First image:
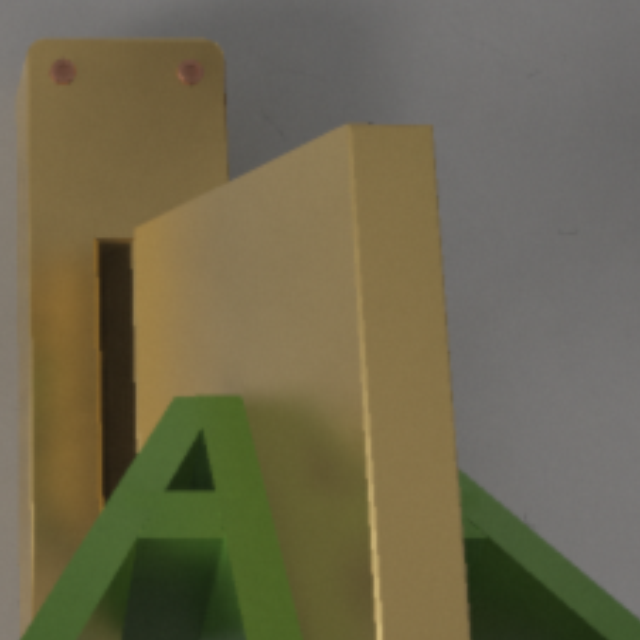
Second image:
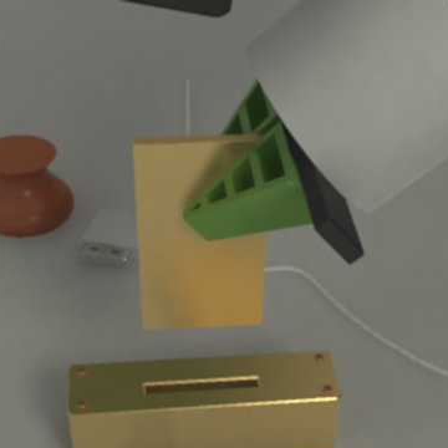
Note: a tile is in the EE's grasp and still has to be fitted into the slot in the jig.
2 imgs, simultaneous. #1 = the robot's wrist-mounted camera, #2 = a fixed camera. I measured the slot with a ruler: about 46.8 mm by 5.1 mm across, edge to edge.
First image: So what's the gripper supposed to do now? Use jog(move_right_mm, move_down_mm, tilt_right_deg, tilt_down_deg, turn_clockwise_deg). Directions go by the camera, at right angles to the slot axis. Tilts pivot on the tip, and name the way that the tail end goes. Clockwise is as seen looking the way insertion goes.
jog(-0.2, -0.2, 1, 0, 0)
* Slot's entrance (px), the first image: [118, 403]
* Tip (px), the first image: [158, 426]
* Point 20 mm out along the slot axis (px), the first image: [140, 415]
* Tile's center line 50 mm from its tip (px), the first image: [265, 491]
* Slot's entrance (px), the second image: [202, 384]
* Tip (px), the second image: [202, 323]
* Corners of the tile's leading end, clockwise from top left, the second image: [142, 322], [259, 317], [261, 324], [142, 330]
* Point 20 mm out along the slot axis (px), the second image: [201, 348]
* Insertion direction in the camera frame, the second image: [-0.05, 0.73, 0.68]
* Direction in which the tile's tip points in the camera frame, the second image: [-0.05, 0.73, 0.69]
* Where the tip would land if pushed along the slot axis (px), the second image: [202, 384]
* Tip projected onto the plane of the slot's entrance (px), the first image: [120, 404]
